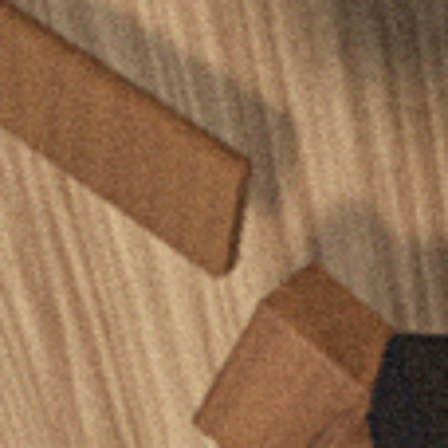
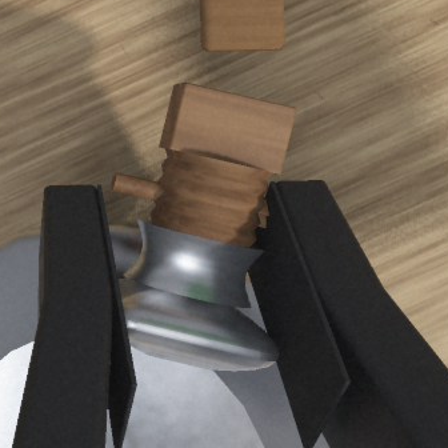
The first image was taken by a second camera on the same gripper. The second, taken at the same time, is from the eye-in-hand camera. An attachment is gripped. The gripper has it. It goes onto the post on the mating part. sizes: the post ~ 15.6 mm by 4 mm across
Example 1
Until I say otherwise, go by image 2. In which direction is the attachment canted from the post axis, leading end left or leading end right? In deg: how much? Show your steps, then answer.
Leading end at (233, 95)
30 mm back along its center line: (195, 255)
If it were straight, that would be at (239, 261)
The difference has a component of 44.2 px left
At about 5.8 px/mm, that's 44.2 / 5.8 = 7.6 mm
Its rear end leans asin(7.6 / 30) = 15° that way, so its leading end points right
Answer: Right, 15°
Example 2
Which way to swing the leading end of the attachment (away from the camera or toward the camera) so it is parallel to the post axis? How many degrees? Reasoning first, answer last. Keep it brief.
If it were straight, the attachment would be seen about 84° from end-on
It's seen about 85° from end-on
Its rear end leans 85 - 84 = 1° away from the camera, so its leading end points toward the camera
Answer: Away, 1°
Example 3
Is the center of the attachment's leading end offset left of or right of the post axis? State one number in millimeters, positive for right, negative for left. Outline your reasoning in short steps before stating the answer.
Leading end at (233, 95), post at (243, 50)
Gap along the axis ≈ 9.6 mm
Pushed straight on, it lands at (232, 43)
Its miss has a component of 10.7 px left
Scale that way ≈ 5.66 px/mm
Offset = 10.7 / 5.66 = 1.9 mm
Answer: -1.9
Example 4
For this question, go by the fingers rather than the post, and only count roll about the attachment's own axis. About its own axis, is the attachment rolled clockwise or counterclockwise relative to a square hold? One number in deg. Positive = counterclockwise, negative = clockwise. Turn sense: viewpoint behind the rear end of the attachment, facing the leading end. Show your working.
Across its leading end, its midline runs from (178, 82) to (289, 108)
Square in the fingers, that would run from (179, 82) to (288, 108)
So it's rolled about 1° counterclockwise
Answer: 1
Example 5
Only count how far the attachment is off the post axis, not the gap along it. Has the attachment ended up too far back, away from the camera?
No
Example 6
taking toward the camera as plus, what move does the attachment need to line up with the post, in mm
-8.9 mm
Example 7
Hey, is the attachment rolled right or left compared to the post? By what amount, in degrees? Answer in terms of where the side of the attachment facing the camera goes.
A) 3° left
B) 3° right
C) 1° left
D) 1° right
B
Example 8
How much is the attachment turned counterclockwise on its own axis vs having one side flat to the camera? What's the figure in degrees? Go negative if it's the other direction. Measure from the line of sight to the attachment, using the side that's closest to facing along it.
-16
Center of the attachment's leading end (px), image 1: (249, 342)
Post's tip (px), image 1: (237, 224)
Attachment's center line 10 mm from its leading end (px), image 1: (327, 411)
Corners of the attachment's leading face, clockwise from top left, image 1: (258, 301), (314, 256), (240, 379), (188, 423)
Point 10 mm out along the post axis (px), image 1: (314, 276)
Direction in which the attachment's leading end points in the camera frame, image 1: [-0.70, -0.66, 0.28]
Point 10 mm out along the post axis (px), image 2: (244, 102)
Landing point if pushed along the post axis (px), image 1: (177, 290)
